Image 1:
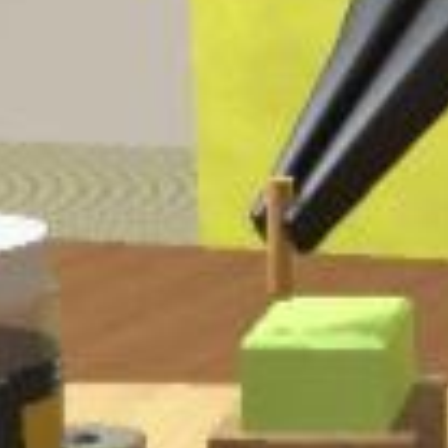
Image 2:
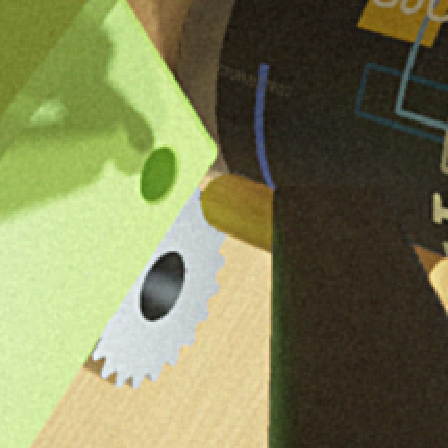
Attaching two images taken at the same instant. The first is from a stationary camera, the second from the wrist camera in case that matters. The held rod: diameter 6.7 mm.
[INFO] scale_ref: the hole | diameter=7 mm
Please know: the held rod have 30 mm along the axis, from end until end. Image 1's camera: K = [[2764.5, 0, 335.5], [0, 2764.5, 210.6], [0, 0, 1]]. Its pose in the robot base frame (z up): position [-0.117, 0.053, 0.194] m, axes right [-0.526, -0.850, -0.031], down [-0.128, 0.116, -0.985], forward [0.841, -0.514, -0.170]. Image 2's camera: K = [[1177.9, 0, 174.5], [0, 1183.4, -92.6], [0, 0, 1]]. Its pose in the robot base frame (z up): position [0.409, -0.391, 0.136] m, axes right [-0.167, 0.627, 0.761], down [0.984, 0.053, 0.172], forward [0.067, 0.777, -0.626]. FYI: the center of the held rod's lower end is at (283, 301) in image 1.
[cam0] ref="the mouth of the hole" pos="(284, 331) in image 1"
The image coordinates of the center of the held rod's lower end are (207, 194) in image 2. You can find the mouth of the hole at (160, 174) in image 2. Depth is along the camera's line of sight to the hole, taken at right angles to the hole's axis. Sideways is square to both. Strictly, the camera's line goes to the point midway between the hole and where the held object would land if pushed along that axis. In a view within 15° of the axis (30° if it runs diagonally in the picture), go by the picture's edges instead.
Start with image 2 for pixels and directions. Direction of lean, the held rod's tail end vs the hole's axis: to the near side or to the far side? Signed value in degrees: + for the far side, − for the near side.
0
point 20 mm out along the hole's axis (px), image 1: (281, 250)
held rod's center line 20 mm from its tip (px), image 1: (280, 220)
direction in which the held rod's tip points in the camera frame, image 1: [0.03, 0.98, 0.17]
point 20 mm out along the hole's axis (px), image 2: (296, 231)
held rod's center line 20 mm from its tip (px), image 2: (352, 255)
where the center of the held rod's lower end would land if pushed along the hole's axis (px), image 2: (160, 174)
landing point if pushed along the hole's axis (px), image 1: (284, 331)
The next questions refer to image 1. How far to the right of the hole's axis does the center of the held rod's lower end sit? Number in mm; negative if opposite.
0
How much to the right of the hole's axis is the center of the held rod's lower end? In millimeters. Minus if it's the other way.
0
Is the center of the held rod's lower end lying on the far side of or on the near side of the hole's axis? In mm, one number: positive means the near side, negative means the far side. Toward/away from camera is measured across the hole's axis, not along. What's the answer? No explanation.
0
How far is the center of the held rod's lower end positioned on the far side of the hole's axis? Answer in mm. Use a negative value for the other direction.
0
